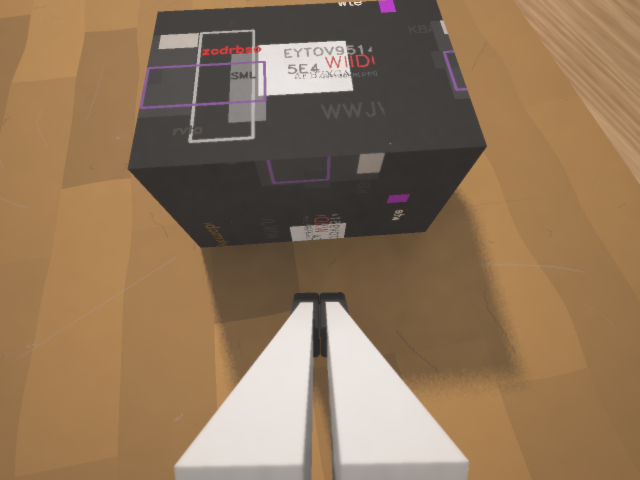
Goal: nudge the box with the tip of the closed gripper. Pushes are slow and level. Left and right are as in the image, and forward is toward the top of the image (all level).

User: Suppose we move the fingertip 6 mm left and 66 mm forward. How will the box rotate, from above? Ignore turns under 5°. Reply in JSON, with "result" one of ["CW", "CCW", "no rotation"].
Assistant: {"result": "no rotation"}
